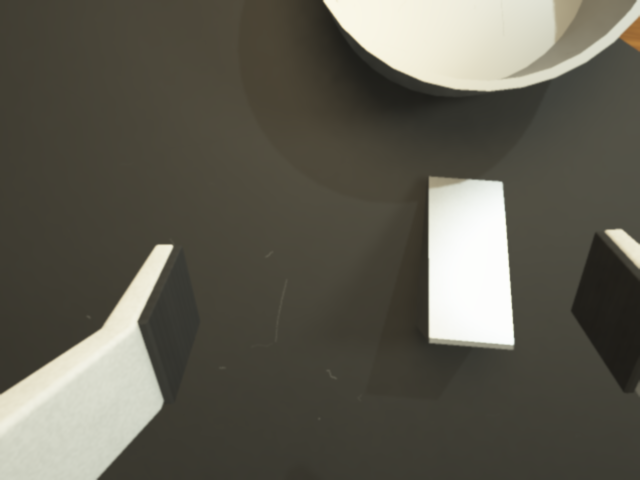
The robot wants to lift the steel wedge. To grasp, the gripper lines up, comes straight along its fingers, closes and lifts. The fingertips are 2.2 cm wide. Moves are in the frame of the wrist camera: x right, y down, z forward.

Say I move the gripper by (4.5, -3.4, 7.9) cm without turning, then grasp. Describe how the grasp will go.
The fingers miss it, and close on air.

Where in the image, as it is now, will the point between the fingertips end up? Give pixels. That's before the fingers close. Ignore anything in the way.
(470, 175)
